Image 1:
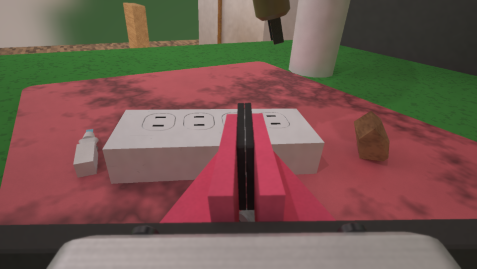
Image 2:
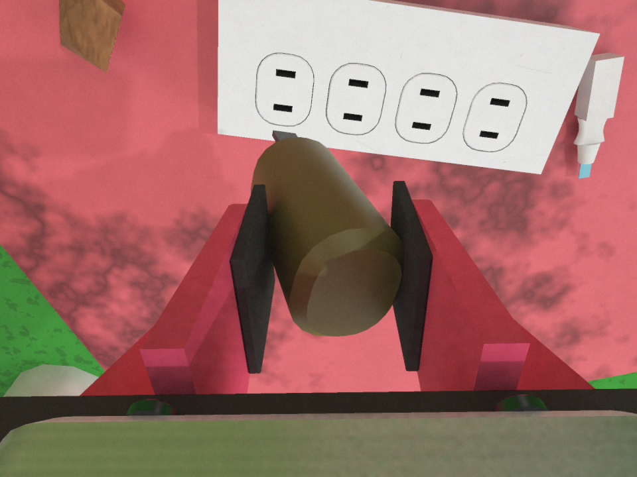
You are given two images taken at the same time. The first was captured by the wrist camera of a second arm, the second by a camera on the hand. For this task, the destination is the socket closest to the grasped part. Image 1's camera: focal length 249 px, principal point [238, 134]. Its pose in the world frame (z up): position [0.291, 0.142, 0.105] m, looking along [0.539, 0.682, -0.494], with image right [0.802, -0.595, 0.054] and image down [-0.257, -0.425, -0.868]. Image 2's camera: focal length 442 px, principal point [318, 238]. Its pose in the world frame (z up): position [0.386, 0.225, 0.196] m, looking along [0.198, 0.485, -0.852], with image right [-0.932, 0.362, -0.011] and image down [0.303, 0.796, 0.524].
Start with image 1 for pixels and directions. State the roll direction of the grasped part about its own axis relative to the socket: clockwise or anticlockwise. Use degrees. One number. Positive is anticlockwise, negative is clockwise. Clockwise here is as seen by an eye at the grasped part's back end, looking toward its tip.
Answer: -7

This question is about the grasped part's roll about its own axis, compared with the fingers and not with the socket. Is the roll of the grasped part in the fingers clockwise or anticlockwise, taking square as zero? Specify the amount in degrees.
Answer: Clockwise, 16 degrees

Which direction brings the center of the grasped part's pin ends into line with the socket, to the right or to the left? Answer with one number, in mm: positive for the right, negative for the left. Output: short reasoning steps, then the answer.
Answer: Tip at [277, 41], socket at [273, 119]
Gap along the axis ≈ 54.1 mm
Pushed straight in, it lands at [267, 117]
Its miss has a component of 5.8 px to the left
Scale that way ≈ 1.35 px/mm
Offset = 5.8 / 1.35 = 4.3 mm
So: 4.3

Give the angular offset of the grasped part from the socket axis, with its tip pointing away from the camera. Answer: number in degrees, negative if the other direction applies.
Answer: 5

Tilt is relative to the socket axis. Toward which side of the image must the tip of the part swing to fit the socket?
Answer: Left

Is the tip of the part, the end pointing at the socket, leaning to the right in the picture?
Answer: Yes

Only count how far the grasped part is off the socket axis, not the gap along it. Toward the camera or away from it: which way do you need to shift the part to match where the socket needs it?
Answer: Toward

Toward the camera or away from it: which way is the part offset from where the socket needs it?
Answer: Away
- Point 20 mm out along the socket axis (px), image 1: [276, 94]
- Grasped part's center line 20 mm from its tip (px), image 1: [271, 7]
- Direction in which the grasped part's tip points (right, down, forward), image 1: [0.24, 0.83, 0.51]
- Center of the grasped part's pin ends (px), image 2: [279, 155]
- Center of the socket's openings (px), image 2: [284, 91]
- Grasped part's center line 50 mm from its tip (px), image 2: [335, 259]
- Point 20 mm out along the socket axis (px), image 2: [279, 105]
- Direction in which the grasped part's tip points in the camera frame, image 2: [-0.28, -0.54, 0.79]
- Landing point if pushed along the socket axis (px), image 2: [291, 104]

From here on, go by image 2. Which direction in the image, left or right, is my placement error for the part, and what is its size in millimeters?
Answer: Right, 2.5 mm

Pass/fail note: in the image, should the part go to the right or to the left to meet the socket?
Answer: To the left

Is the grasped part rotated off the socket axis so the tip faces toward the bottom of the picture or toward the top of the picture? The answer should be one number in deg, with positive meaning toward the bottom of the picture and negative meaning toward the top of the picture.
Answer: -2

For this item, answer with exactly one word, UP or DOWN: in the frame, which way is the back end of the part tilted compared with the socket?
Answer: DOWN

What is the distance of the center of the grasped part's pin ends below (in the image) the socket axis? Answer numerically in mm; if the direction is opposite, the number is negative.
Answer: 4.8
